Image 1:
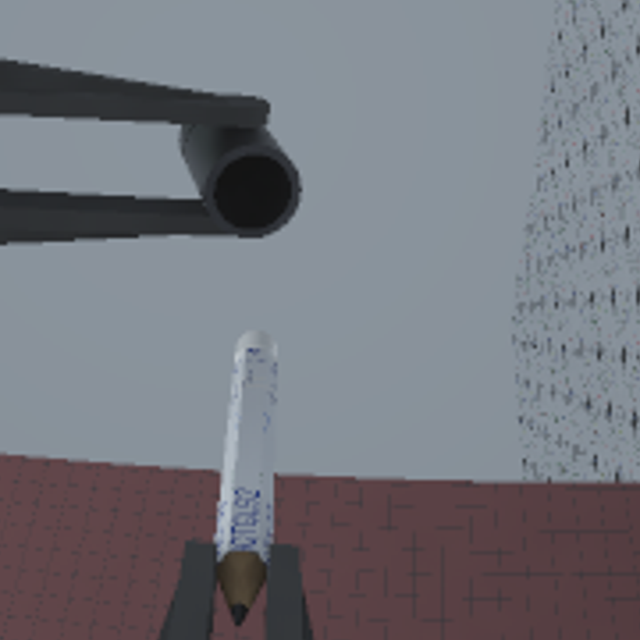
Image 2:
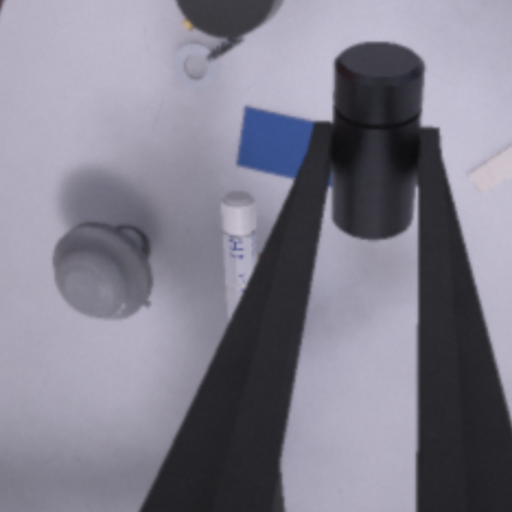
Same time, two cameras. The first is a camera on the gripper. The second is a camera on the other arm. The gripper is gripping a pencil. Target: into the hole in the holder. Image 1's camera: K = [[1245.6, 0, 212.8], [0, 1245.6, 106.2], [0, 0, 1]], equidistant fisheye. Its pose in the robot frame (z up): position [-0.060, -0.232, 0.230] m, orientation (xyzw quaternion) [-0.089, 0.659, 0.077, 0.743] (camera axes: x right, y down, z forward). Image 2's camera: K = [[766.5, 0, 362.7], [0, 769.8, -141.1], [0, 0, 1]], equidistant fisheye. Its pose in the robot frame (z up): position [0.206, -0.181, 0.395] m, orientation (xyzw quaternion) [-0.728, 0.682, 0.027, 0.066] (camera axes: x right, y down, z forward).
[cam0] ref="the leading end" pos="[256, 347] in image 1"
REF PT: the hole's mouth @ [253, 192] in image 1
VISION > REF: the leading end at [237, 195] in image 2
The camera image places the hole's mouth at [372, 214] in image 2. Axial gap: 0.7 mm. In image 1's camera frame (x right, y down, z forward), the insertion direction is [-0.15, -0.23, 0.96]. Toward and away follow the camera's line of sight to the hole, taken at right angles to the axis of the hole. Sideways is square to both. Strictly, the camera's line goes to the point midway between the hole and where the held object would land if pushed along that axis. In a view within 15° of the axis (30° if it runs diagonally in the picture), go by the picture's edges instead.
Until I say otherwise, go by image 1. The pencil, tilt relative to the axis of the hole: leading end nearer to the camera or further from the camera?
further
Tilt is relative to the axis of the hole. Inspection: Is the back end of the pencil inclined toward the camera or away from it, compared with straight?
The back end is inclined 8° toward the camera.
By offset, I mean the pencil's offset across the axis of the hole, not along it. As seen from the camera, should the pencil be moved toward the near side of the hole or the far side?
near
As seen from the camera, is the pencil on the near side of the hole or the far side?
far
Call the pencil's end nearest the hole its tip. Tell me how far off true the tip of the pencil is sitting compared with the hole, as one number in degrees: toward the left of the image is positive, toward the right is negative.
-9°
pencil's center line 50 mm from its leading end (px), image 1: [248, 477]
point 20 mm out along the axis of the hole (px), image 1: [276, 230]
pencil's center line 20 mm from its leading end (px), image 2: [241, 274]
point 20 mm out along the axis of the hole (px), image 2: [368, 282]
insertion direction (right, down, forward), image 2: [0.03, -0.98, -0.21]
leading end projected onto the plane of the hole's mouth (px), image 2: [237, 193]
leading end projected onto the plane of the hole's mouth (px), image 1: [256, 346]
